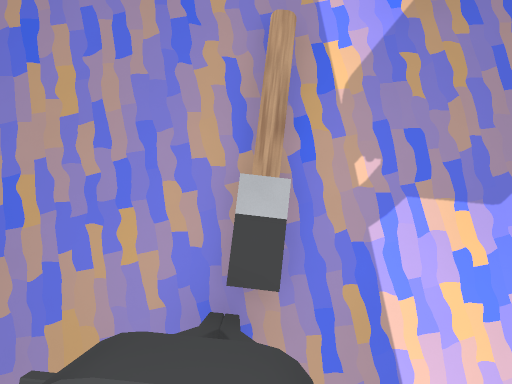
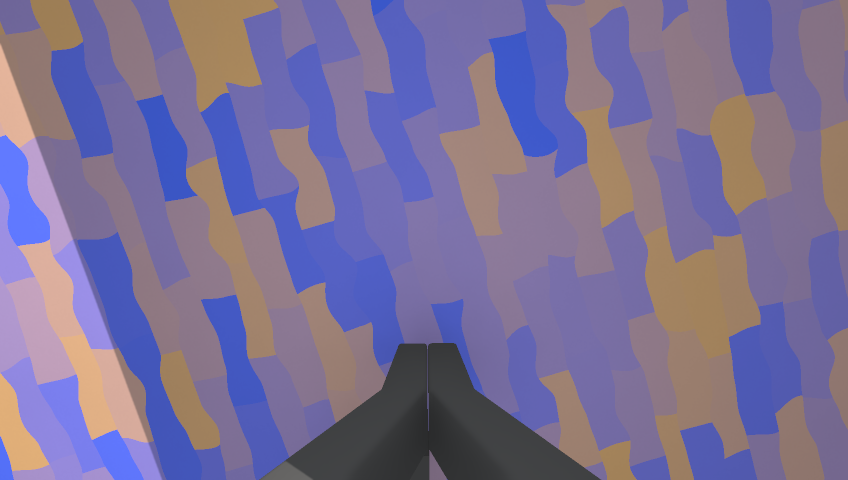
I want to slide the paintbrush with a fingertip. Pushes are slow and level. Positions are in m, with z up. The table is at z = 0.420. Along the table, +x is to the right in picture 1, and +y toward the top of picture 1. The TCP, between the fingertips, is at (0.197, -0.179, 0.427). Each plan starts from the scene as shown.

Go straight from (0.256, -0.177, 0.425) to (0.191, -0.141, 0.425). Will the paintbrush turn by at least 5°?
Yes

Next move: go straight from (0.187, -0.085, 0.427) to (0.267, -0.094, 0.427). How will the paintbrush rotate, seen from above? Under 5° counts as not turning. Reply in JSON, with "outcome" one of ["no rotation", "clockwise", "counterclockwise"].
{"outcome": "counterclockwise"}

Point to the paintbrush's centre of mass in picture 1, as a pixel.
(267, 162)

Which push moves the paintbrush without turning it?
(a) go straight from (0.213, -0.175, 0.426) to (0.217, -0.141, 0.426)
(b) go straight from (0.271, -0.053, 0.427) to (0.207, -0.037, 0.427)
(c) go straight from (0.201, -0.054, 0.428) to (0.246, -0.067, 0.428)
(a)

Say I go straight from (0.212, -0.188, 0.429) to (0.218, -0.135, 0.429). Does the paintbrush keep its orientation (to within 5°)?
Yes

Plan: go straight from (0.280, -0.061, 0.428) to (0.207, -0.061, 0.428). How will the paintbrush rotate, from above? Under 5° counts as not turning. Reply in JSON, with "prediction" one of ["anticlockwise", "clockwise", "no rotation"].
{"prediction": "anticlockwise"}

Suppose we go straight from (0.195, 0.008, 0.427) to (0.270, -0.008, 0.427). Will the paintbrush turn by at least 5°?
Yes.
